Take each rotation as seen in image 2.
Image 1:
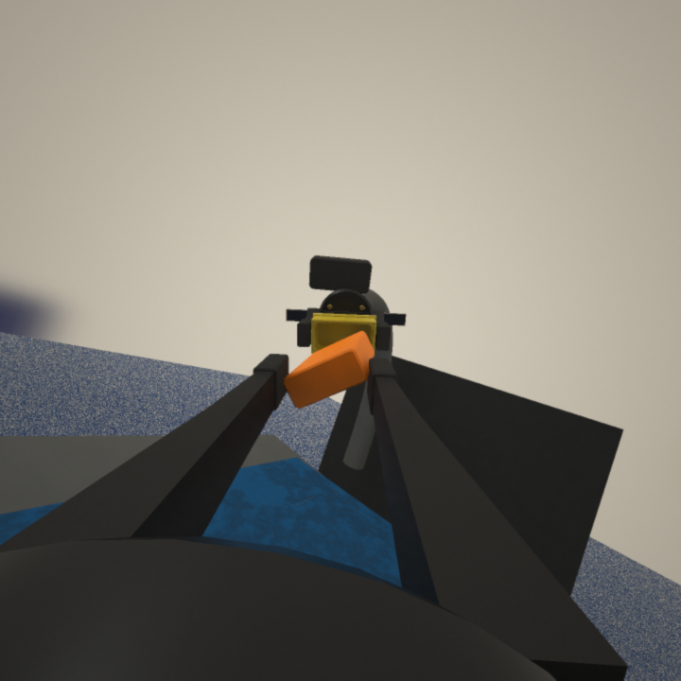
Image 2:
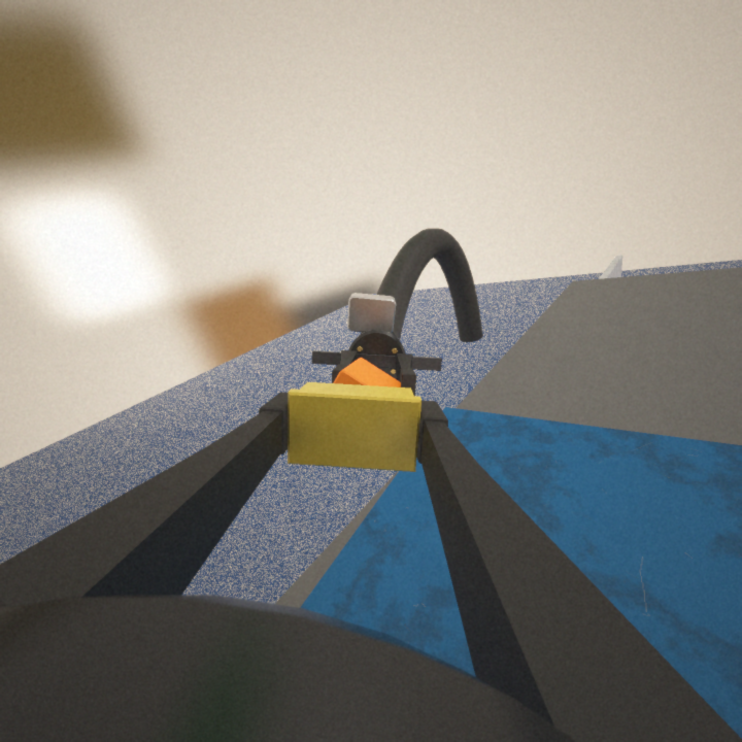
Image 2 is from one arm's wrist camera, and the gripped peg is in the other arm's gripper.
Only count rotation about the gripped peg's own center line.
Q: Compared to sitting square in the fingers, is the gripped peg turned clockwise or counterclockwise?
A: clockwise

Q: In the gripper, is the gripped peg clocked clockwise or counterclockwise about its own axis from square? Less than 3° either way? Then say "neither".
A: clockwise
